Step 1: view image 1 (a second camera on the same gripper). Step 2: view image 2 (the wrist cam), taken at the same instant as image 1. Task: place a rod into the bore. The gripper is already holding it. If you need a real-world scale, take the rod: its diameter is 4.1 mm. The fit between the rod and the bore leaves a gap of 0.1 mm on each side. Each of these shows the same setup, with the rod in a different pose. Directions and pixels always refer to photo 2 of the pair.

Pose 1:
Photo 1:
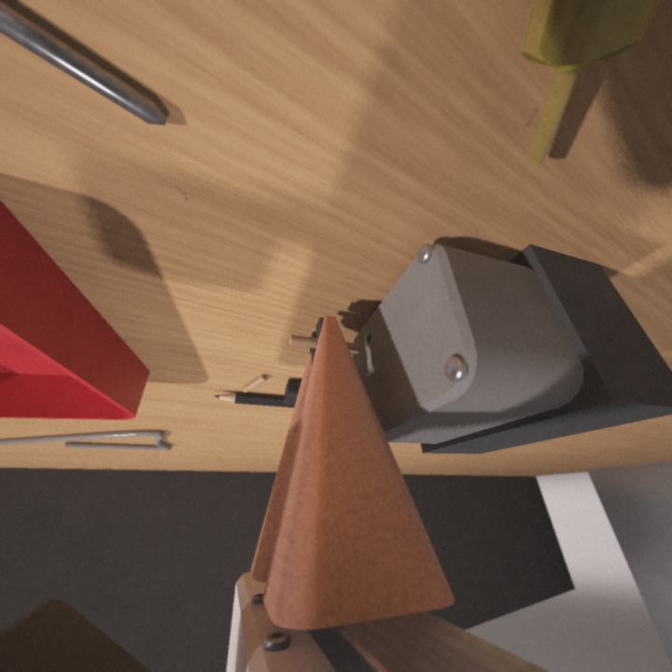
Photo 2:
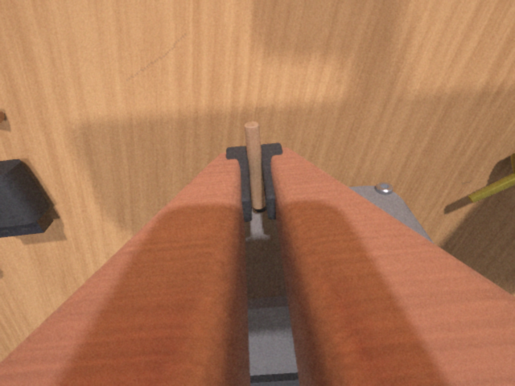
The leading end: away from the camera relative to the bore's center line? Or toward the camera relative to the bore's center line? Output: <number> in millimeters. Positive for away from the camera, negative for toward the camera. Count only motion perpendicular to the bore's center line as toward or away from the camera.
-4.8

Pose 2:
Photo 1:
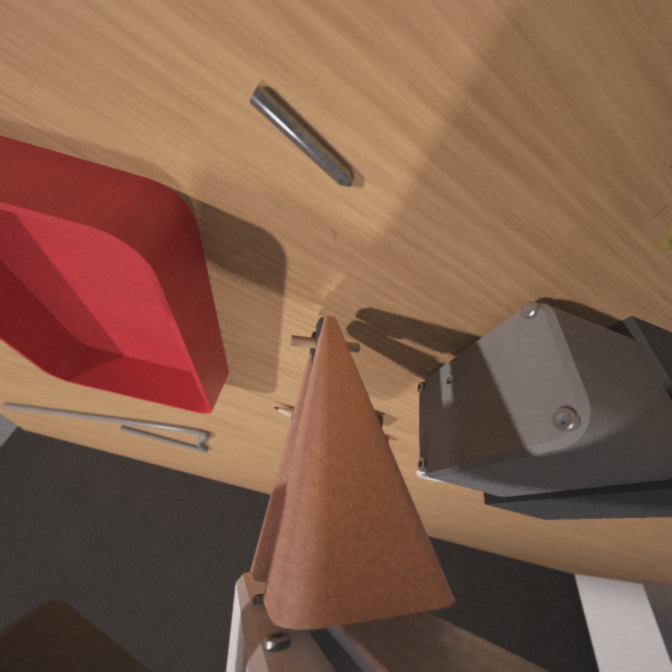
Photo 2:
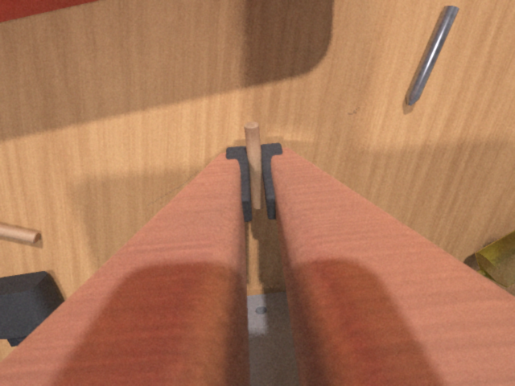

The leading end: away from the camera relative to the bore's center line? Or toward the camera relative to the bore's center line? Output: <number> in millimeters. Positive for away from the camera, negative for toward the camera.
-1.6

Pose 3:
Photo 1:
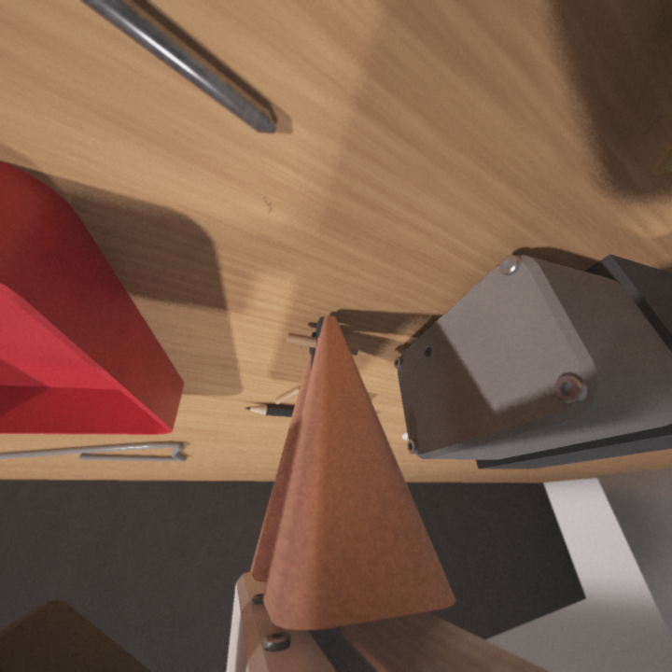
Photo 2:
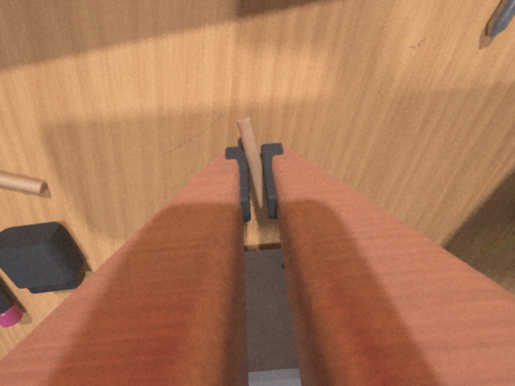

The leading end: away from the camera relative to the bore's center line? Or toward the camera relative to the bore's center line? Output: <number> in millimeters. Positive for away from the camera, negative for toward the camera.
-0.2
